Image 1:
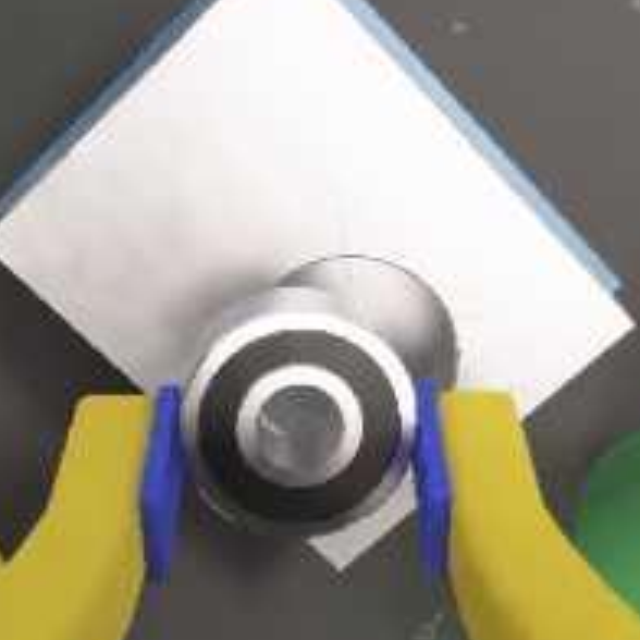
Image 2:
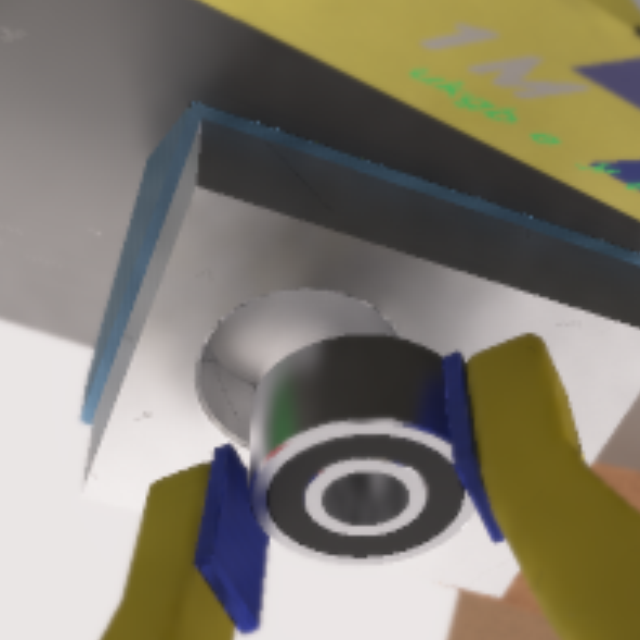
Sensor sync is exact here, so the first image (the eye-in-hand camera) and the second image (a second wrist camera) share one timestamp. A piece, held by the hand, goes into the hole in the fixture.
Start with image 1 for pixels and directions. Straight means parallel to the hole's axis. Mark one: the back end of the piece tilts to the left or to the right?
right
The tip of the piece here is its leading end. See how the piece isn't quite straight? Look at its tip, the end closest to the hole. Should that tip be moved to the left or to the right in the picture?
Right
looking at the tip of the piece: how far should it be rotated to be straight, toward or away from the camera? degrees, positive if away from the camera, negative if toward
-7°
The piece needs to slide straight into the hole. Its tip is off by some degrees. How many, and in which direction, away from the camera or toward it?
7 degrees, away from the camera.
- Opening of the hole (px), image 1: x=349, y=360
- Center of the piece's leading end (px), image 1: x=291, y=395
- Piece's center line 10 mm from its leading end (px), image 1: x=299, y=426
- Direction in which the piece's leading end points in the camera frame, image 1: [-0.09, -0.25, 0.96]
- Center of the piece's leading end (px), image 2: x=361, y=412
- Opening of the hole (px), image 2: x=304, y=379
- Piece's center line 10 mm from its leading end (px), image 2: x=365, y=495
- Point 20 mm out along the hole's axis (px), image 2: x=310, y=517
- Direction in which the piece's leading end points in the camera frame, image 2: [-0.05, -0.73, 0.69]
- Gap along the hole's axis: 8.7 mm
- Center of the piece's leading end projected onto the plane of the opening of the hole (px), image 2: x=356, y=357
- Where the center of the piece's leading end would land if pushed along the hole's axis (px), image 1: x=292, y=362
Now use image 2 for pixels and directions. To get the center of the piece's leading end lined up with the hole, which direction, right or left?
Left
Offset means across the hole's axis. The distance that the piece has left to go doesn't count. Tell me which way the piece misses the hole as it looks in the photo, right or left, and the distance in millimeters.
Right, 5.4 millimeters
